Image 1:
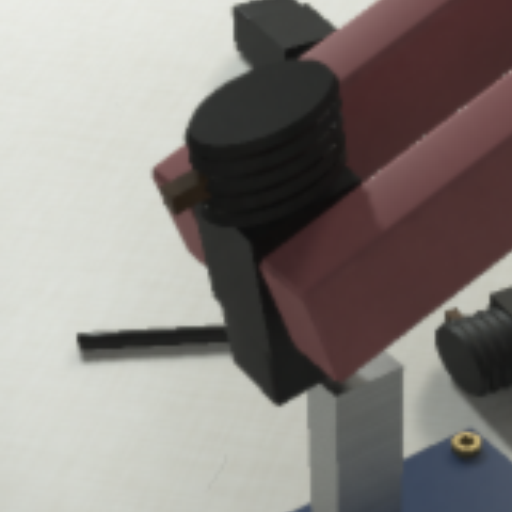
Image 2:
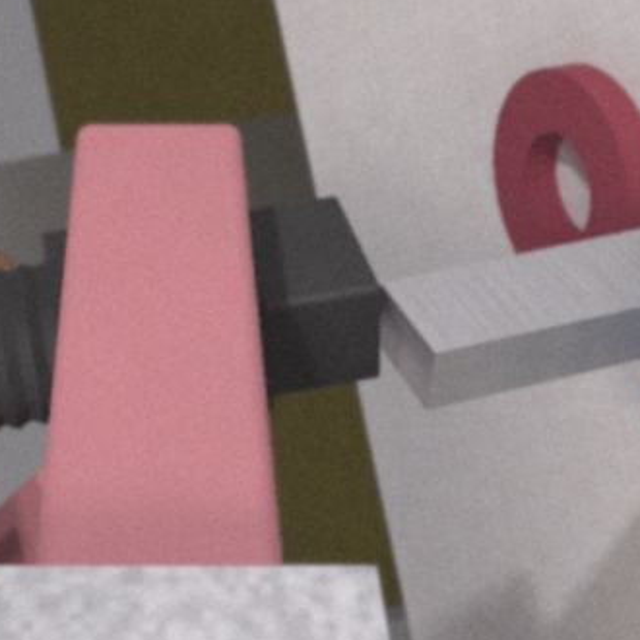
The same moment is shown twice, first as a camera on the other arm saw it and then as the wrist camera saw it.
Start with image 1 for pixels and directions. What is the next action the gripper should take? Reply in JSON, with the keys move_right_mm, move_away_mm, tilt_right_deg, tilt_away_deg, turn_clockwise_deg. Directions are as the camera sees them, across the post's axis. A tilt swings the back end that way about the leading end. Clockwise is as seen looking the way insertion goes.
{"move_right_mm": 9.0, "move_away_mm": 0.1, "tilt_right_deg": 5, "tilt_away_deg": 10, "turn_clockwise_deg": 0}

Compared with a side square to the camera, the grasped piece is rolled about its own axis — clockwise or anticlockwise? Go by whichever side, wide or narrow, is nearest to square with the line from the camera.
Anticlockwise

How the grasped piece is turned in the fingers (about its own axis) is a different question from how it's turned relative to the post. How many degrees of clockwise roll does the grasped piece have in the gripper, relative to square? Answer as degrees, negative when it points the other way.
0
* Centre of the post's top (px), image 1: [354, 368]
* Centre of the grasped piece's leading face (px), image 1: [302, 355]
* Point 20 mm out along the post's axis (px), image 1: [353, 269]
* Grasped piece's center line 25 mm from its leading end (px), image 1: [284, 245]
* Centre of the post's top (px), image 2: [403, 345]
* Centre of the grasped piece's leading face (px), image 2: [357, 284]
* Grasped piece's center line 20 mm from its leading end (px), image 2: [202, 311]
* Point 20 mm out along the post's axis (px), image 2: [254, 379]
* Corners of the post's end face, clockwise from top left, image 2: [380, 283], [435, 353], [426, 410], [374, 338]
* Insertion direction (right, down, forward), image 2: [0.95, -0.18, 0.26]
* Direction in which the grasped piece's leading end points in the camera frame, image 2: [0.98, -0.17, 0.07]
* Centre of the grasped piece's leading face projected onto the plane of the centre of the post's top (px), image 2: [380, 279]
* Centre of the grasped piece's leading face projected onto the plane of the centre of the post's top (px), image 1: [303, 370]

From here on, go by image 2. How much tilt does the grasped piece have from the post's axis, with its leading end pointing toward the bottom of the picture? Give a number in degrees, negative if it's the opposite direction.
2

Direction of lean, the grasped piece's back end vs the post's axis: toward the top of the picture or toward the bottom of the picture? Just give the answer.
Up

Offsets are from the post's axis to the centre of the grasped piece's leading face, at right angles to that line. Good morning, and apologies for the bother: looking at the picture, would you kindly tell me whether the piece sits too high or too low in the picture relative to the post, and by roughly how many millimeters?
Too high, by 9 mm

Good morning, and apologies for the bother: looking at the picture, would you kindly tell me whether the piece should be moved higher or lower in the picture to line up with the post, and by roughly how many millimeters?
Lower, by 9 mm
